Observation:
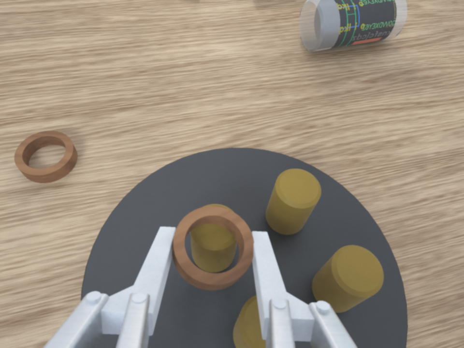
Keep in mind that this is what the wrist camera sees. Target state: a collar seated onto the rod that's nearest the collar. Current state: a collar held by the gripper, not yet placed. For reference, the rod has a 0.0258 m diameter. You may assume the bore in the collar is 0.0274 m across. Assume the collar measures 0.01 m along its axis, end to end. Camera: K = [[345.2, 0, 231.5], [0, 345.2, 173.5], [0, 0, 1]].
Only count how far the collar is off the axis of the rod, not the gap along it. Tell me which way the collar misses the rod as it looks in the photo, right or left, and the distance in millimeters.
Left, 1.2 millimeters
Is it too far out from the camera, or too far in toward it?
Too far in toward the camera, 14.8 mm.
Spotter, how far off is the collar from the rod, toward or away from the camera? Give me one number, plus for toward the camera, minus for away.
+14.8 mm
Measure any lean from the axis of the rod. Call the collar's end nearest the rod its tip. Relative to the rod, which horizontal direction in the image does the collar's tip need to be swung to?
Right
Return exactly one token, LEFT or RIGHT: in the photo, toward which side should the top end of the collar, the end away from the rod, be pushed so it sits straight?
LEFT
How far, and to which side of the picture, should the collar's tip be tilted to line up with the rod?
8.4° to the right
